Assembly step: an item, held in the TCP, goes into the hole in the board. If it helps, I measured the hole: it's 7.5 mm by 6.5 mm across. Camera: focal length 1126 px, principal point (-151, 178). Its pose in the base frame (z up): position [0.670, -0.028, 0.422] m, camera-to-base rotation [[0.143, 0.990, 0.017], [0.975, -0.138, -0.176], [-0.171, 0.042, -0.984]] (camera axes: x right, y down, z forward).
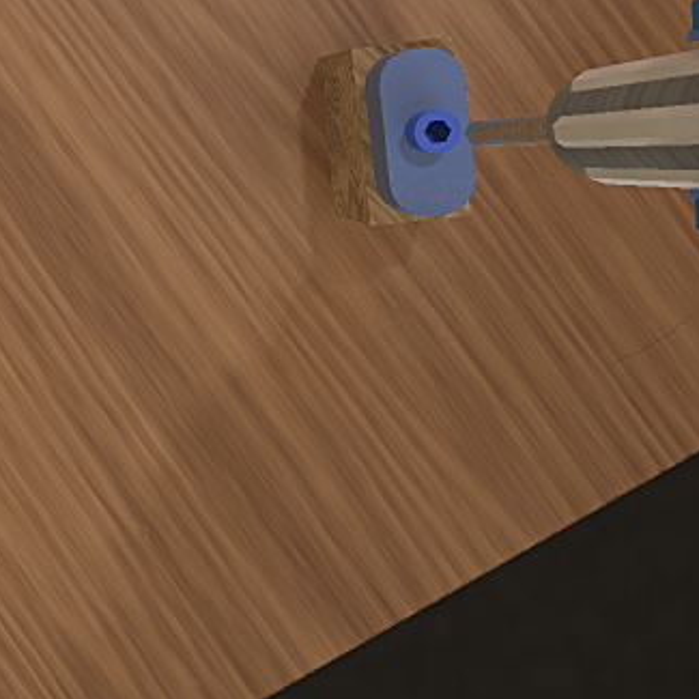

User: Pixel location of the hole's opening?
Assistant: (437, 131)
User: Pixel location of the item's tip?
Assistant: (478, 133)
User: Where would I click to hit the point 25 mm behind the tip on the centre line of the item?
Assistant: (511, 130)
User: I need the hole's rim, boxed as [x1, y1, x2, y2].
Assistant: [424, 120, 450, 143]
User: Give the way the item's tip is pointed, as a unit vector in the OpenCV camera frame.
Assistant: [0.23, -0.02, 0.97]
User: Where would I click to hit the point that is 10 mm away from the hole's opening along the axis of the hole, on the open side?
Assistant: (449, 131)
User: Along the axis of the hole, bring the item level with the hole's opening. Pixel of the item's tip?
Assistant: (425, 132)
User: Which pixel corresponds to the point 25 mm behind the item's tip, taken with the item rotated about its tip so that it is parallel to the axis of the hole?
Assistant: (518, 133)
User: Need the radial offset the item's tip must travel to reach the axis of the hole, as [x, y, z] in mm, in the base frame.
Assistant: [0.1, 3.3, 0.0]
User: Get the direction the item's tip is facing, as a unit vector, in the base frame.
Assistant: [0.03, 0.05, -1.00]
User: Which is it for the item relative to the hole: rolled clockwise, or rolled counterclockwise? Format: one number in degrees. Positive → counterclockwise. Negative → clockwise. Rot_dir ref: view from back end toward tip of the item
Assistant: -5
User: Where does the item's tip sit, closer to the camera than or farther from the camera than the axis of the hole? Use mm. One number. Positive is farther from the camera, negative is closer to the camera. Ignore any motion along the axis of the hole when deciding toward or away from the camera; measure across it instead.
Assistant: -3.3
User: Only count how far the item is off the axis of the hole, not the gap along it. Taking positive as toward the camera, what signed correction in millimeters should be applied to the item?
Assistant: -3.3 mm
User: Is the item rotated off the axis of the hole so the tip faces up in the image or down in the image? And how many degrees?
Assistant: 1 deg down
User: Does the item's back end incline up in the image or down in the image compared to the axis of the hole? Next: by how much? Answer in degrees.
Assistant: 1 deg up
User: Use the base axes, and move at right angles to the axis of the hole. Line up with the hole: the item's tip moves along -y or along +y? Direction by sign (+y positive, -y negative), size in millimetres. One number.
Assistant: 3.3
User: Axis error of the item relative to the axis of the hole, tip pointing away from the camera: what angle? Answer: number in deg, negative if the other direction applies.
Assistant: 3
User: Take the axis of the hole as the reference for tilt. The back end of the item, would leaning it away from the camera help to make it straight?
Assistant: Yes
